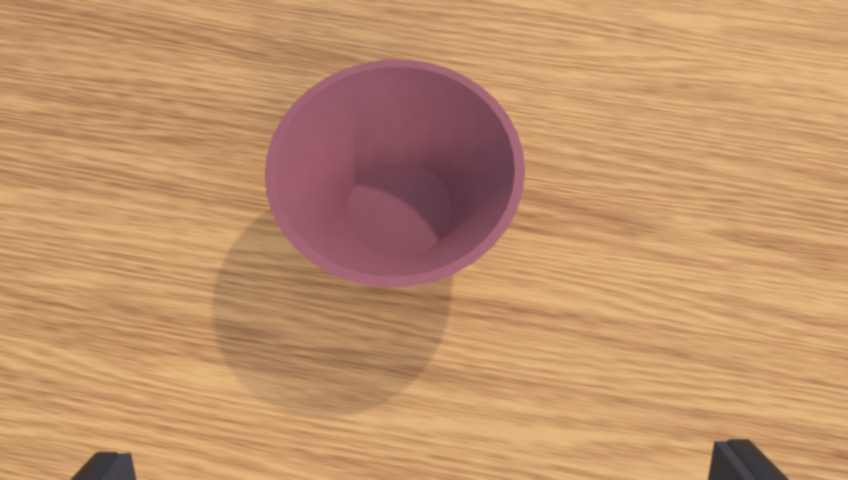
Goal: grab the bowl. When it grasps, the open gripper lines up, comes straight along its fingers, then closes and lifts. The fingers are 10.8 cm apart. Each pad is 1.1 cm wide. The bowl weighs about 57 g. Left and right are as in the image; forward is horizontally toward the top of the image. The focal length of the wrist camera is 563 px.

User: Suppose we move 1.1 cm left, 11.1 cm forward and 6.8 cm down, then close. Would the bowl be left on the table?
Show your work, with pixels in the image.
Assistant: Open fingertips: (251, 153) and (539, 148)
Their height above the table: 2.7 cm
Way in: clear.
The fingers overlap it by 2.2 cm from their tips.
Width at the pads: 8.8 cm
Once gripped, the pads press on it head-on.
Weight: about 57 g
Center of mass: (397, 192)
The pads can hold that.
Answer: No.
